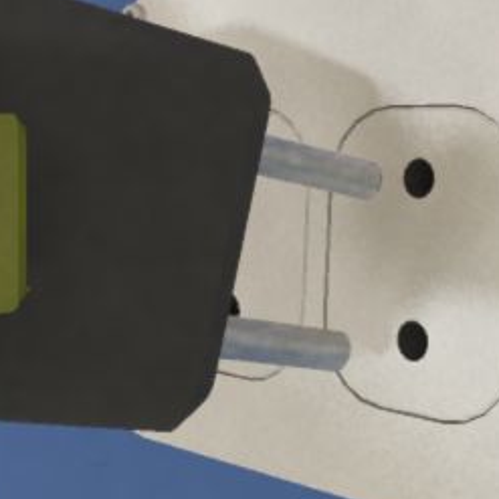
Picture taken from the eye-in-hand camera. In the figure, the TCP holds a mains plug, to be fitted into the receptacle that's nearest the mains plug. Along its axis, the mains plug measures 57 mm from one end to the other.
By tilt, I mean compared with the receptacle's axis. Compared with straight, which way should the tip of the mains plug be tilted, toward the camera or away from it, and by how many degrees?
Away from the camera, 16°
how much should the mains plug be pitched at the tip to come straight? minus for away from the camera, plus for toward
-16°
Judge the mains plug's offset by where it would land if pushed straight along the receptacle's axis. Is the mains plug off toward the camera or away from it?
away
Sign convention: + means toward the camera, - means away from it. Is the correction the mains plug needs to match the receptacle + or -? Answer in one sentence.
The correction is +.
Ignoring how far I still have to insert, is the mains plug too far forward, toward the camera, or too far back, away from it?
It's too far back.
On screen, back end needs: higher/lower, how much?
Lower, 13°
